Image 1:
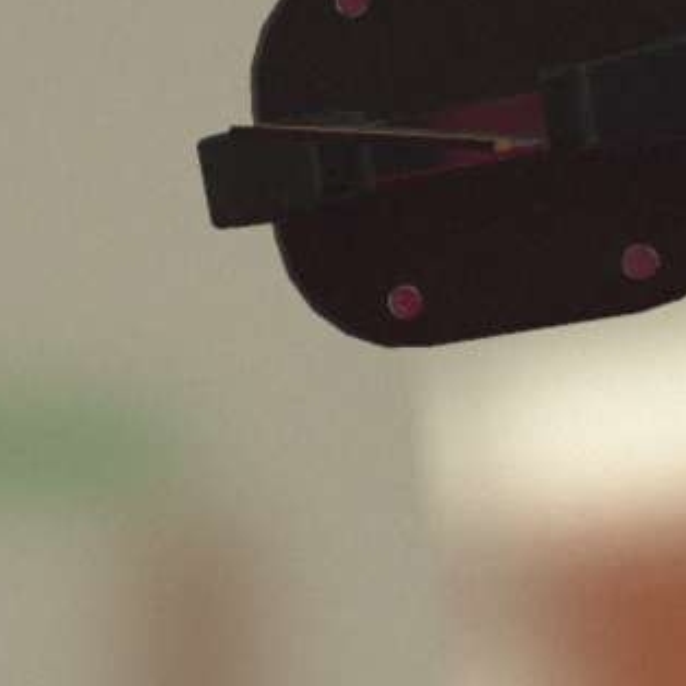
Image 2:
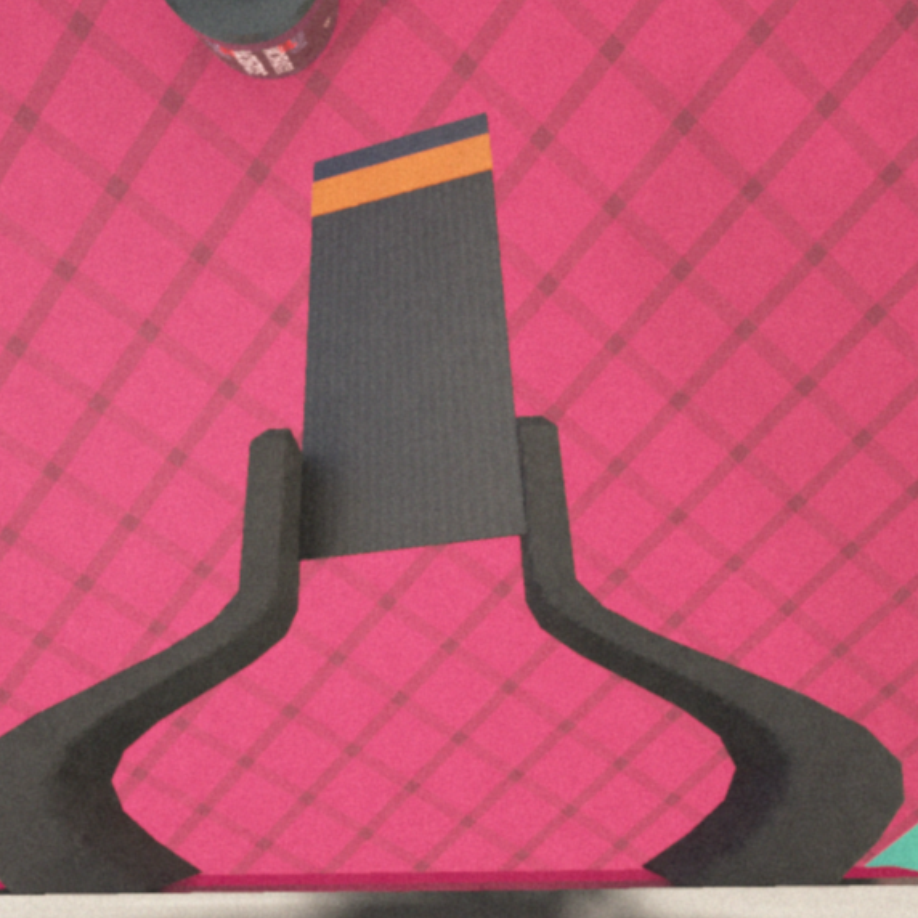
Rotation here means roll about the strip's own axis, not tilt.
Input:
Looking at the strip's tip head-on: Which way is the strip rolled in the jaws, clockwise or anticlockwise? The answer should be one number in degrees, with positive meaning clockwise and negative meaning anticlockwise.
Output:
14
